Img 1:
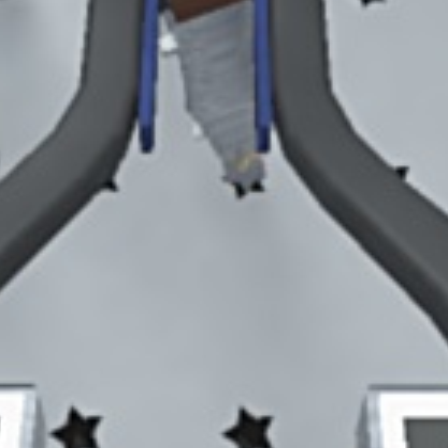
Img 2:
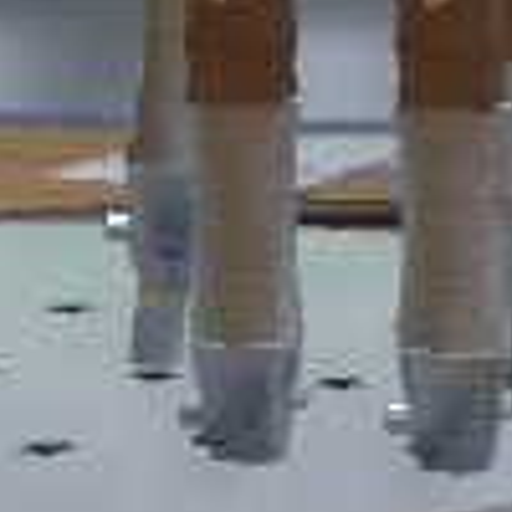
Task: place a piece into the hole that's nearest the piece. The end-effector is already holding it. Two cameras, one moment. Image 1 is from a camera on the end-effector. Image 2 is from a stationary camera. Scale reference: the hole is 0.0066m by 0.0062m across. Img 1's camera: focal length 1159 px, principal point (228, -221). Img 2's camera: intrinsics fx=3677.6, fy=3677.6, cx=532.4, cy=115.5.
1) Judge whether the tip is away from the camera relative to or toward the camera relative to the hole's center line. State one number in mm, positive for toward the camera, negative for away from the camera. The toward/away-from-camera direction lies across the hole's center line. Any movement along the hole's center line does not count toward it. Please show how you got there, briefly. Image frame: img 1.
Img 1: tip at (246, 174), hole at (245, 178)
Img 2: tip at (151, 363), hole at (152, 376)
Let g be the gap along the axis, d the offset away from img 1's camera, and s the offset to the right in img 1
s ≈ 0.1 mm
In img 1 it looks 0.5 mm out along the axis: 0.49 g + 0.87 d = 0.5
In img 2 it looks 1.2 mm out along the axis: 0.98 g - 0.2 d + 0.08 s = 1.2
Solving: g = 1.2 mm, d = -0.1 mm
Answer: 0.1
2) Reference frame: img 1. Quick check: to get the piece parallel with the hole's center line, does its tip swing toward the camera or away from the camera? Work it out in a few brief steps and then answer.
Tip at (246, 174)
30 mm back along its center line: (219, 52)
If it were straight, that would be at (254, 43)
The difference has a component of 9.9 px toward the camera
At about 7.12 px/mm, that's 9.9 / 7.12 = 1.4 mm
Its back end leans asin(1.4 / 30) = 3° that way, so its tip points away from the camera
Answer: Toward
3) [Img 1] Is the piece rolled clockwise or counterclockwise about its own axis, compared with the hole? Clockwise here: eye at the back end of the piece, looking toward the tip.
Counterclockwise
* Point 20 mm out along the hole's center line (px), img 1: (250, 96)
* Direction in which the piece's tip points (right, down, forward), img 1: [0.11, 0.72, 0.69]
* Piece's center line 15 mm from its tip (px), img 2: (169, 220)
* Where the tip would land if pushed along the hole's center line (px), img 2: (152, 375)
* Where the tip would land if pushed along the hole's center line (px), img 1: (246, 179)
